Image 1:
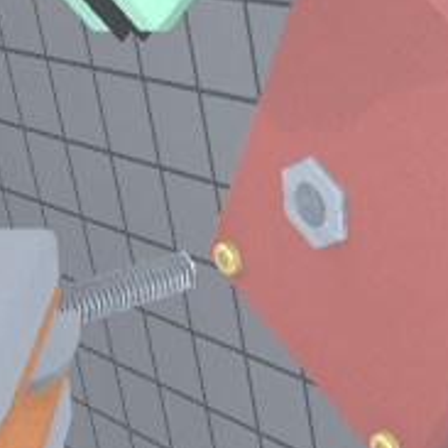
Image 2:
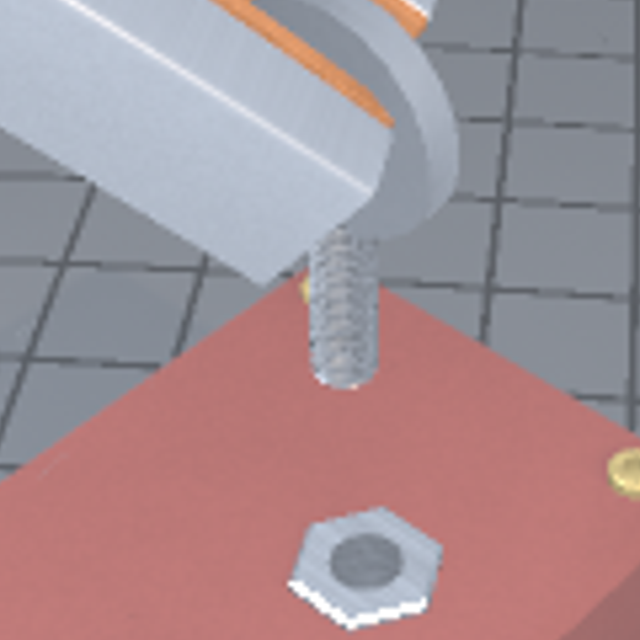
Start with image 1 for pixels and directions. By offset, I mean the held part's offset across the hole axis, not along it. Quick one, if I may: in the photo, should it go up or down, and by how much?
Up, 1.2 mm

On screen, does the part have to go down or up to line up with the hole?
Up

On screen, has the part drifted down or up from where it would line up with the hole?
Down

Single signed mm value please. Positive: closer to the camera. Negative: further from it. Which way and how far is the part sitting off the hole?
0.8

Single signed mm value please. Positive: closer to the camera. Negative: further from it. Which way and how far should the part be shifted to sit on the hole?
-0.8

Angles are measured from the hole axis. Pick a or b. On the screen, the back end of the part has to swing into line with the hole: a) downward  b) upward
a
